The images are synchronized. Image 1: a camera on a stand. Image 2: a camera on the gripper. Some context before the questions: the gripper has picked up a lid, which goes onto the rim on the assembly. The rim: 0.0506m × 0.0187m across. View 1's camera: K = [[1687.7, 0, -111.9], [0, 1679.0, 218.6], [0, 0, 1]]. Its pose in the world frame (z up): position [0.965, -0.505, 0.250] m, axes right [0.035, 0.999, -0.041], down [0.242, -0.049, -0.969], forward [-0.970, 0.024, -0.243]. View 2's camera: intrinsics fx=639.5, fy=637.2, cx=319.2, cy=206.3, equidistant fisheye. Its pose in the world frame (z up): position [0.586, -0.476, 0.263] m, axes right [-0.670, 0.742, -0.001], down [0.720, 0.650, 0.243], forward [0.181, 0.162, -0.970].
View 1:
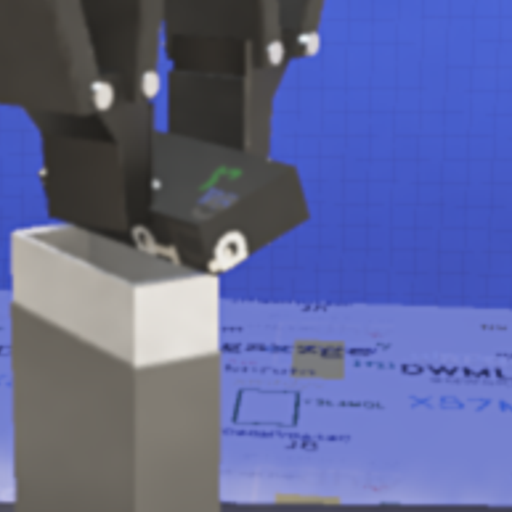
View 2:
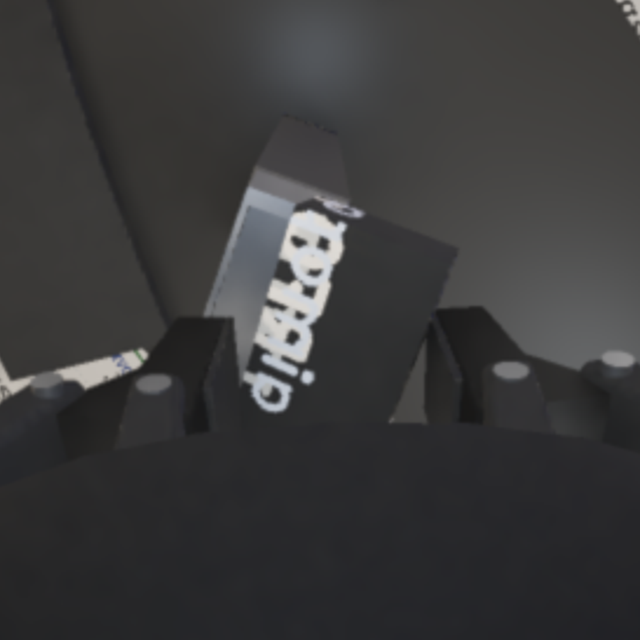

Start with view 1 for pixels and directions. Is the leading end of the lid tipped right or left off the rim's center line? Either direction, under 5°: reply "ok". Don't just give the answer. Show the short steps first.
Leading end at (175, 219)
10 mm back along its center line: (162, 177)
If it were straight, that would be at (175, 173)
The difference has a component of 13.1 px left
At about 4.89 px/mm, that's 13.1 / 4.89 = 2.7 mm
Its tail end leans asin(2.7 / 10) = 16° that way, so its leading end points right
=> right
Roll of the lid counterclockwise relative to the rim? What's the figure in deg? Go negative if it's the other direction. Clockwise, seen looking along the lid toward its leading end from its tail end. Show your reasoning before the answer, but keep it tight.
Across its leading end, its midline runs from (128, 247) to (220, 192)
Matched to the rim, that would run from (126, 246) to (222, 193)
So it's rolled about 4° counterclockwise
=> +4
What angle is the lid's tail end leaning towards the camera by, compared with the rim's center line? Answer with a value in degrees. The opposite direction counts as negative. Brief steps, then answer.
If it were straight, the lid would be seen about 76° from end-on
It's seen about 65° from end-on
Its tail end leans 76 - 65 = 11° closer to the camera, so its leading end points farther from the camera
=> +11
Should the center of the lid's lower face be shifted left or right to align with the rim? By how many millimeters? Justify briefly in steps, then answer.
Leading end at (175, 219), rim at (109, 252)
Gap along the axis ≈ 4.6 mm
Pushed straight on, it lands at (175, 240)
Its miss has a component of 66.1 px right
Scale that way ≈ 4.86 px/mm
Offset = 66.1 / 4.86 = 13.6 mm
=> left, 13.6 mm
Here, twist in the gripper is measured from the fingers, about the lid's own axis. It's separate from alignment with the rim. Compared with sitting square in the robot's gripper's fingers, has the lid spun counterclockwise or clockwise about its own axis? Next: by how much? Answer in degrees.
clockwise, 20°
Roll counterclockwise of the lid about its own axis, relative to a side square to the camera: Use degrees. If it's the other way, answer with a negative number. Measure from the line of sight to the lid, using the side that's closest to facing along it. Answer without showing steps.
+31
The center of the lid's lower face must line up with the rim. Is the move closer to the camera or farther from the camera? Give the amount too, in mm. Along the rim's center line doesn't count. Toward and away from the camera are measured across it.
closer, 9.1 mm
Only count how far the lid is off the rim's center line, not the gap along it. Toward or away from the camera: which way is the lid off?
Away from the camera
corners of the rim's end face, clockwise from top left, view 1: (11, 232), (86, 220), (217, 274), (135, 288)
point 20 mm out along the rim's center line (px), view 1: (108, 157)
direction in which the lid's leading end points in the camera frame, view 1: [0.33, 0.87, 0.38]
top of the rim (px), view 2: (252, 330)
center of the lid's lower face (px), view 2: (337, 367)
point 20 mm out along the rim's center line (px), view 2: (240, 384)
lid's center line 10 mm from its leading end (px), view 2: (320, 389)
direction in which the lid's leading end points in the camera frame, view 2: [0.32, -0.14, 0.94]
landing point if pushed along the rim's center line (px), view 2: (337, 355)
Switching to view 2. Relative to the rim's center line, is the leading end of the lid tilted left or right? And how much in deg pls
right, 19°
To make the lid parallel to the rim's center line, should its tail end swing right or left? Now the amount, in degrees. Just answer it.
right, 19°
